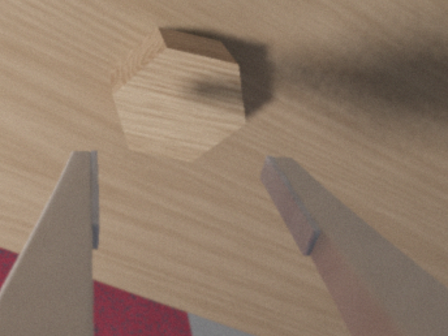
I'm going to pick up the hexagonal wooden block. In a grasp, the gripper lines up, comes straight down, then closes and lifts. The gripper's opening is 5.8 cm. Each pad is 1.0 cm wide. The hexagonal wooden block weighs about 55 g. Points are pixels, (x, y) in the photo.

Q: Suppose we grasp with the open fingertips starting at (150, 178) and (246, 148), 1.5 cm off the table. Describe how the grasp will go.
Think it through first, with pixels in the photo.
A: Way in: clear.
Between the pads: nothing. They close 0.9 cm to the side of it.
Answer: The fingers miss it, and close on air.
